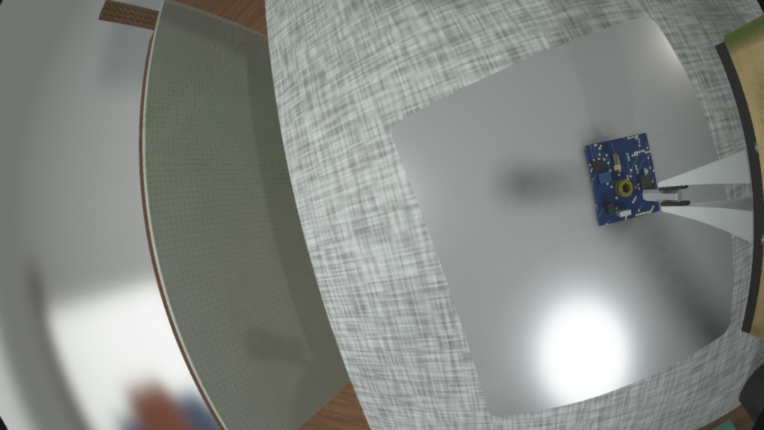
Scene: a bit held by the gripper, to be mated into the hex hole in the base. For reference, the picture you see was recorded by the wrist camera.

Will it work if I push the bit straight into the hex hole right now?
No. Swing the bit's back end 3 deg down in the image and 13 deg towards the camera, pivoting on its leading end. Move the bit 3 mm up in the image and 2 mm towards the camera. Then guide it straight in.
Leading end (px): [645, 195]
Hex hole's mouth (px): [626, 188]
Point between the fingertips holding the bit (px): [661, 196]
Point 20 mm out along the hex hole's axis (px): [637, 188]
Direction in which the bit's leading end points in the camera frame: [0.25, -0.06, 0.97]
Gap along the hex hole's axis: 28 mm
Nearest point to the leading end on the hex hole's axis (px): [643, 189]
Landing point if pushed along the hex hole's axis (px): [628, 193]
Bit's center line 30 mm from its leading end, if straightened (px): [669, 197]
